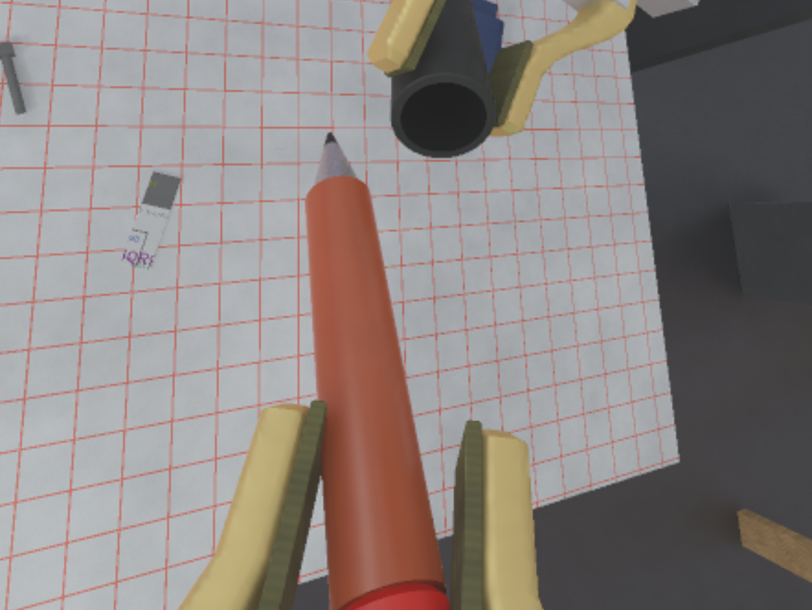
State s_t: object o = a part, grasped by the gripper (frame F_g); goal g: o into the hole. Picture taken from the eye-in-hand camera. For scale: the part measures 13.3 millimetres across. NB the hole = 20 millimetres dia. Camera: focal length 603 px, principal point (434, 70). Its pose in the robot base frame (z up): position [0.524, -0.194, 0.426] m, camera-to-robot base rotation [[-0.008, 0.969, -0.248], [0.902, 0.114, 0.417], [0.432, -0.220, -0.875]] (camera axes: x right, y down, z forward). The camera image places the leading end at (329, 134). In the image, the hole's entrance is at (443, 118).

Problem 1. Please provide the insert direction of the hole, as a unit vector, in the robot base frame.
[-0.72, 0.25, -0.64]
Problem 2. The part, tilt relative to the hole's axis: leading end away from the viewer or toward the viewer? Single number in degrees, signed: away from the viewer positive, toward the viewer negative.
0
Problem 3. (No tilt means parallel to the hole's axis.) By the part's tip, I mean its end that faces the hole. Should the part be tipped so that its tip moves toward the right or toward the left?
Its tip should move toward the right.
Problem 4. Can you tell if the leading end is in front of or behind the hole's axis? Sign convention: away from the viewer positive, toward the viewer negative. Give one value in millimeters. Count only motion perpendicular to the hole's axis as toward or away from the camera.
5
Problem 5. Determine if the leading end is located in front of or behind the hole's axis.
behind
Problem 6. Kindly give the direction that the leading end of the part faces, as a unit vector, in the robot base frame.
[-0.71, 0.08, -0.70]
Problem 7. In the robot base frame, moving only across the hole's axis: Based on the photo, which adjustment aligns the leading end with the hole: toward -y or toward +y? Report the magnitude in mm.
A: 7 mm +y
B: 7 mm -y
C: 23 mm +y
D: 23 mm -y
C
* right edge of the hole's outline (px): (486, 119)
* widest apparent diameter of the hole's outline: 86 px
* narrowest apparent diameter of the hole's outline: 69 px
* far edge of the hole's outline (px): (440, 151)
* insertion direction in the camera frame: [-0.05, -0.53, 0.85]
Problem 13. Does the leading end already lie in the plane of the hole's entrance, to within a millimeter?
yes
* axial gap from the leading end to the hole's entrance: 0 mm
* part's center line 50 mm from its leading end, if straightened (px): (299, 326)
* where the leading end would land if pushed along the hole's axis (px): (330, 134)
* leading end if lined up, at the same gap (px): (443, 119)
